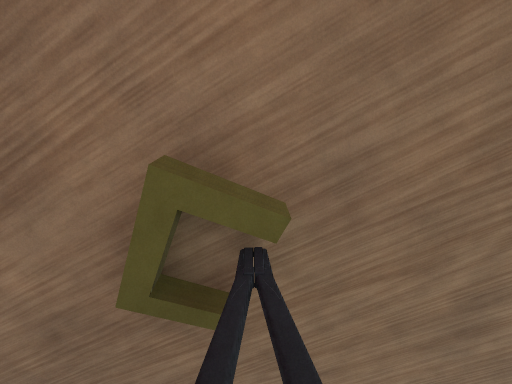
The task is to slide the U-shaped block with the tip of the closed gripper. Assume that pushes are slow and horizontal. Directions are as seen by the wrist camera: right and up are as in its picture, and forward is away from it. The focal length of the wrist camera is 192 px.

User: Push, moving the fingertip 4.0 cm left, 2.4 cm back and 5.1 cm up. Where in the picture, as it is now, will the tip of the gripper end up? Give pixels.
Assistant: [175, 171]

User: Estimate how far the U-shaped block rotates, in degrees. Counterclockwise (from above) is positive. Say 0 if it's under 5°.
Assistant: 30
